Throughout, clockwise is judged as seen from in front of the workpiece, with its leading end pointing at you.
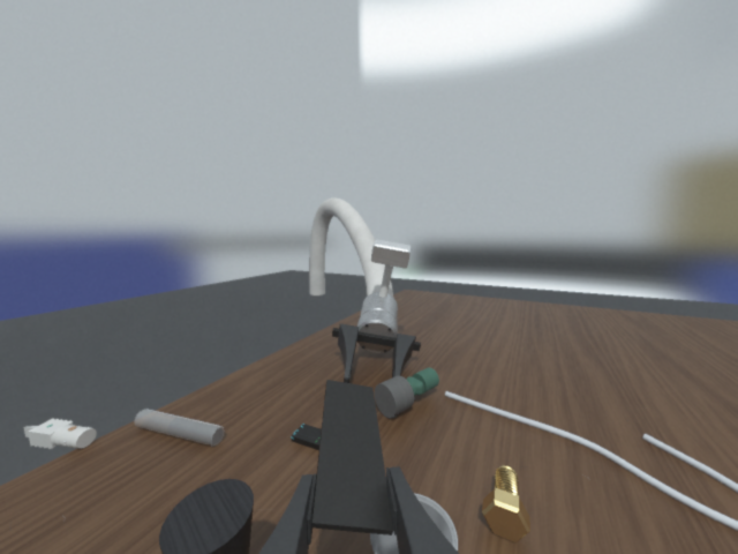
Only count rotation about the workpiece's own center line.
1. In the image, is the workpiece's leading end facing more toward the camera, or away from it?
away

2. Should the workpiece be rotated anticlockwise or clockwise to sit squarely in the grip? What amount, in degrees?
clockwise, 15°
